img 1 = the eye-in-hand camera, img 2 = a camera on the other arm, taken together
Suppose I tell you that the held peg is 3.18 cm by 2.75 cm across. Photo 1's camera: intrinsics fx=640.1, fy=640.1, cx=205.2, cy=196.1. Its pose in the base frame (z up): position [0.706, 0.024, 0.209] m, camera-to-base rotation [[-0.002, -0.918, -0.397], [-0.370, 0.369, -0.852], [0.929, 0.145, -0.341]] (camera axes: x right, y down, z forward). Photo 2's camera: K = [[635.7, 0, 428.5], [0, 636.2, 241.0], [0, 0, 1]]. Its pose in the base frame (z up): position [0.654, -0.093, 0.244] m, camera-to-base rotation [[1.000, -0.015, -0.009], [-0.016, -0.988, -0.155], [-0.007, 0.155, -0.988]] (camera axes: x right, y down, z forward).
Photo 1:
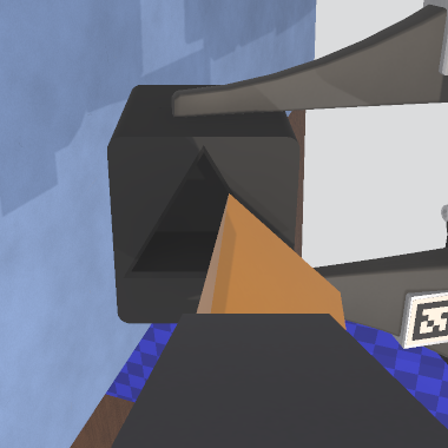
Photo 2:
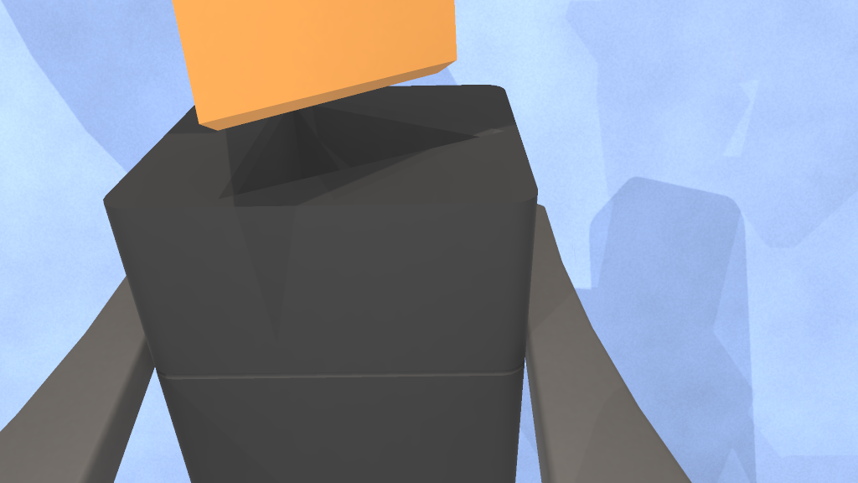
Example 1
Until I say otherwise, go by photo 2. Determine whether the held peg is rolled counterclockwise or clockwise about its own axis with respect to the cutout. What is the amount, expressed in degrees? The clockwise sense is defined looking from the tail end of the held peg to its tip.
Counterclockwise, 17°
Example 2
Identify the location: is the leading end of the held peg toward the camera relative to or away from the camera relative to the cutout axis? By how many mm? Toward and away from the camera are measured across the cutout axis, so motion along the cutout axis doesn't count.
Toward, 10 mm
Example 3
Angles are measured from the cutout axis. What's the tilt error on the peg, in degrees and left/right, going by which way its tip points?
2° right
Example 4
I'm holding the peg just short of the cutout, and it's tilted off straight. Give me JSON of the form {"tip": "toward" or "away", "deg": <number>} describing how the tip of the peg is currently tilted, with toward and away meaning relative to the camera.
{"tip": "toward", "deg": 6}
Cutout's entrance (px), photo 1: [203, 236]
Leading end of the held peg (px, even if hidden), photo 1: [254, 267]
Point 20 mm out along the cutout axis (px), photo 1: [203, 284]
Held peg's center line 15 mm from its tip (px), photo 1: [251, 311]
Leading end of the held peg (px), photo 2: [295, 90]
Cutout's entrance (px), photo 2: [340, 133]
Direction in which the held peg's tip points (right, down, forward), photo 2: [0.06, 0.90, 0.42]
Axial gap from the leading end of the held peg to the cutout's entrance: 9 mm
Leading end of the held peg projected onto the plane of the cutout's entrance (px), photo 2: [305, 167]
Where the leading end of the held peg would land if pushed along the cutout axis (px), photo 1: [251, 247]
